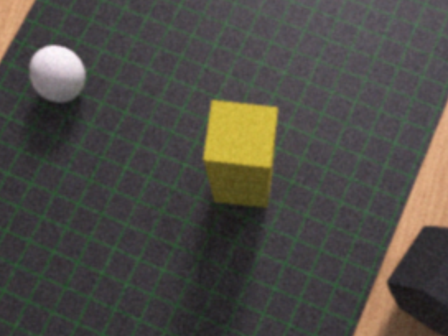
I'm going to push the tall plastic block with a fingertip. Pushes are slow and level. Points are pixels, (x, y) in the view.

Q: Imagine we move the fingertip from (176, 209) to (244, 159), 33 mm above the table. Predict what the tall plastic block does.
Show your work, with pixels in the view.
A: In the view, it goes mostly right.
The center of mass is at (242, 159).
The push's line passes through the center of mass.
Pushing right, through the center of mass, slides it with almost no turn.
Answer: It slides along with almost no turn.
